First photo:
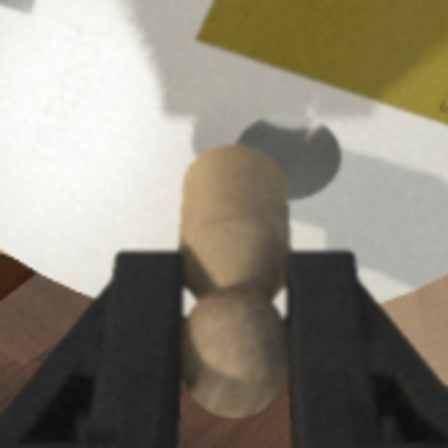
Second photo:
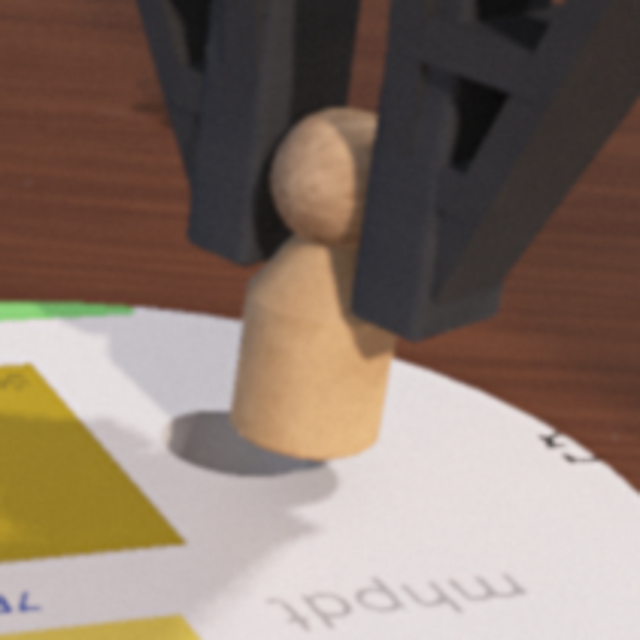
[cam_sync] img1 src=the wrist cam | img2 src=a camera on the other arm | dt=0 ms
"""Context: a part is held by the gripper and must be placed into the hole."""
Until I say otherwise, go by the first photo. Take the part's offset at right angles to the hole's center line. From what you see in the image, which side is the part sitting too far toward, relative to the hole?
The left
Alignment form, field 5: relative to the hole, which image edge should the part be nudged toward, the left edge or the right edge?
Right edge
